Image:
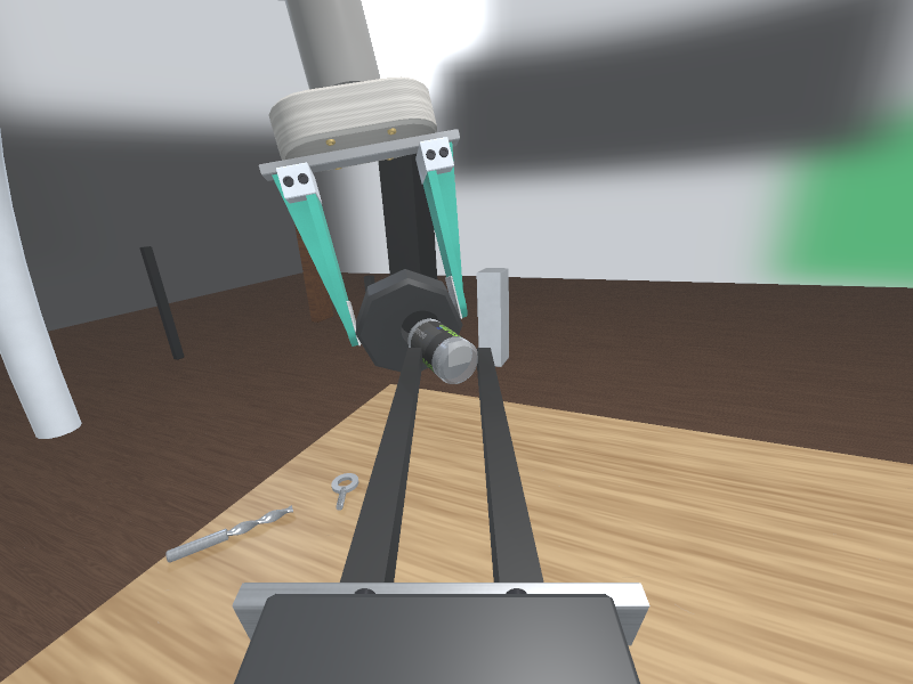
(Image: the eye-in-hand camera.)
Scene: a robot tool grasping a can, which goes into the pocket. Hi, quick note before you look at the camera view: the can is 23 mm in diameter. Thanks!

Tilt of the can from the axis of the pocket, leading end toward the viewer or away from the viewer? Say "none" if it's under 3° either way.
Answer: none
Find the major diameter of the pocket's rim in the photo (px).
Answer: 41 px
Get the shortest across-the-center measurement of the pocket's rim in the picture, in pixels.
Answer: 36 px
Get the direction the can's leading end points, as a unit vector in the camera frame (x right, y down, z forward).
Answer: [-0.49, -0.34, 0.80]
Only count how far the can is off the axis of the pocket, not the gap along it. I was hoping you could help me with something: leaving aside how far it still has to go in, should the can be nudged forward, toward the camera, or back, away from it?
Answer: back
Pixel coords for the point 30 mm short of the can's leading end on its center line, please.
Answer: (450, 356)
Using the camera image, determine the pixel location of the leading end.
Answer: (425, 337)
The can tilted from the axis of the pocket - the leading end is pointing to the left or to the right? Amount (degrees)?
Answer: left, 18°
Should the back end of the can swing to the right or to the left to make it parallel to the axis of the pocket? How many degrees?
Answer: left, 18°
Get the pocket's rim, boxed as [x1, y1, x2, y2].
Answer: [401, 310, 441, 347]
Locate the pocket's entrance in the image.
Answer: (421, 329)
